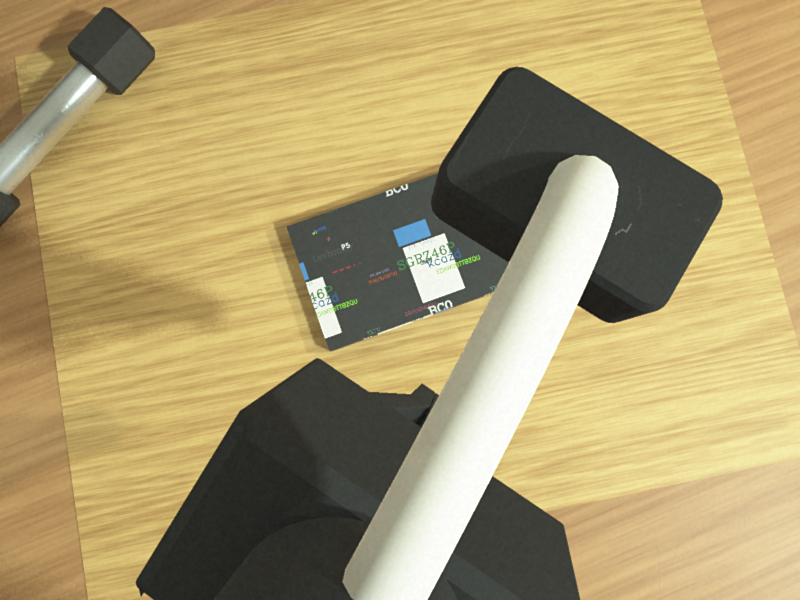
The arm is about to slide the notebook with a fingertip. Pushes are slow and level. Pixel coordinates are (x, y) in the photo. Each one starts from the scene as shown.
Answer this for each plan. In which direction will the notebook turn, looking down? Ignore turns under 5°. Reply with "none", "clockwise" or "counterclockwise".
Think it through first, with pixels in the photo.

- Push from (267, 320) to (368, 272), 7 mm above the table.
Center of mass: (405, 254)
The line of the push goes through the center of mass.
That leaves almost no lever to turn it.
Answer: none

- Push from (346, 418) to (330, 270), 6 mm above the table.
Center of mass: (405, 254)
Looking along the push, its line passes 52 mm left of the center of mass.
Pushing on the left turns it clockwise.
Answer: clockwise

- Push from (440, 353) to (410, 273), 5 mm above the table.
Center of mass: (405, 254)
Looking along the push, its line passes 1 mm left of the center of mass.
That leaves almost no lever to turn it.
Answer: none
